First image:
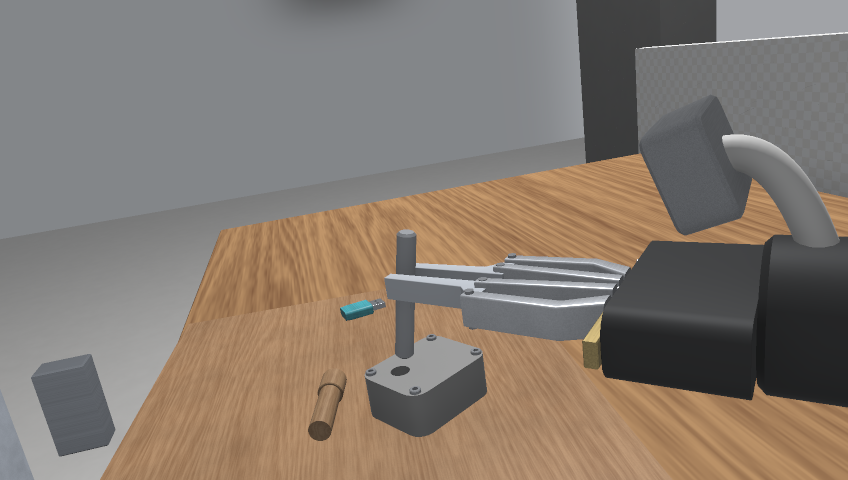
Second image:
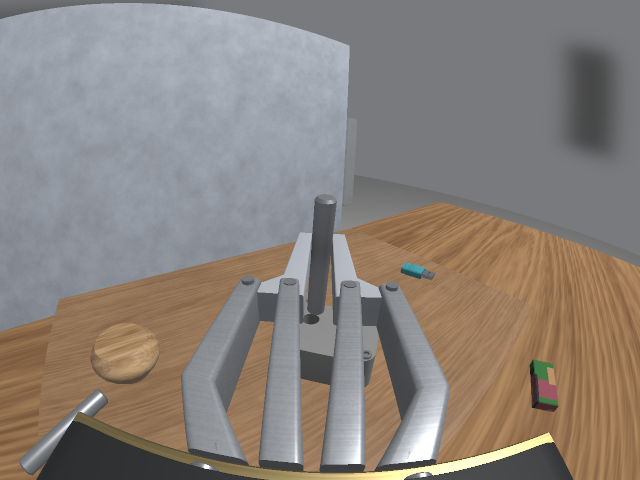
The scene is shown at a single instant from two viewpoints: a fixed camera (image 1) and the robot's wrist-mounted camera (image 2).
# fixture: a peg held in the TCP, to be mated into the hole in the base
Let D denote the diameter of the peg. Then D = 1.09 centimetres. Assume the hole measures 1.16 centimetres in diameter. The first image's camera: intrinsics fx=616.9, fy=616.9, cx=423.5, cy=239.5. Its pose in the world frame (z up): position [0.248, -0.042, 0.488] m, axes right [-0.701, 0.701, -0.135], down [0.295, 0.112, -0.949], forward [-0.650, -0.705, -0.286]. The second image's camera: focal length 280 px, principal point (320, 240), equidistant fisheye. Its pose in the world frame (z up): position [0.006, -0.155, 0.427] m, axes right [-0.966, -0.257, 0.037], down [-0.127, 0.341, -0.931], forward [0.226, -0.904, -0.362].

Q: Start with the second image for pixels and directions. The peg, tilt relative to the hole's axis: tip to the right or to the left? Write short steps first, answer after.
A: Tip at (315, 310)
50 mm back along its center line: (321, 243)
If it were straight, that would be at (318, 236)
The difference has a component of 3.5 px to the right
At about 1.85 px/mm, that's 3.5 / 1.85 = 1.9 mm
Its upper end leans asin(1.9 / 50) = 2° that way, so its tip points to the left
Answer: left

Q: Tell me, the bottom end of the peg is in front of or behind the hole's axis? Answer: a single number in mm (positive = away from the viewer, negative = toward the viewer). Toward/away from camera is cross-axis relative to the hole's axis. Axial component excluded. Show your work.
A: The second image: tip at (315, 310), hole at (310, 318)
The first image: tip at (404, 355), hole at (400, 370)
Let g be the gap along the axis, d the offset away from the second image's camera, and s the offset to the right in the second image
s ≈ 3.0 mm
In the second image it looks 5.5 mm out along the axis: 0.79 g + 0.61 d - 0.01 s = 5.5
In the first image it looks 3.9 mm across the axis (right is positive): -0.8 d + 0.6 s = 3.9
Solving: g = 9.0 mm, d = -2.6 mm
Answer: -2.6

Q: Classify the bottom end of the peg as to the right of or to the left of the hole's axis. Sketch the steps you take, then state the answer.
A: Tip at (315, 310), hole at (310, 318)
Gap along the axis ≈ 8.9 mm
Pushed straight in, it lands at (315, 321)
Its miss has a component of 4.6 px to the right
Scale that way ≈ 1.53 px/mm
Offset = 4.6 / 1.53 = 3.0 mm
Answer: right

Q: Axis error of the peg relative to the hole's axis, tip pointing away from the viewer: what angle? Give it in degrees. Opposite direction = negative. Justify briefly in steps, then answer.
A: Tip at (315, 310)
50 mm back along its center line: (321, 243)
If it were straight, that would be at (318, 236)
The difference has a component of 5.4 px toward the viewer
At about 0.67 px/mm, that's 5.4 / 0.67 = 8.1 mm
Its upper end leans asin(8.1 / 50) = 9° that way, so its tip points away from the viewer
Answer: +9
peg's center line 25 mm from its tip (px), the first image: (405, 316)
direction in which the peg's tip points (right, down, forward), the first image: [-0.03, 0.94, 0.33]
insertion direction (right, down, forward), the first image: [0.13, 0.95, 0.29]
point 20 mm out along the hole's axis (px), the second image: (311, 293)
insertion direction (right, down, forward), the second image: [-0.04, 0.93, 0.36]
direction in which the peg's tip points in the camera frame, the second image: [-0.08, 0.86, 0.51]
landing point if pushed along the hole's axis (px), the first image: (406, 368)
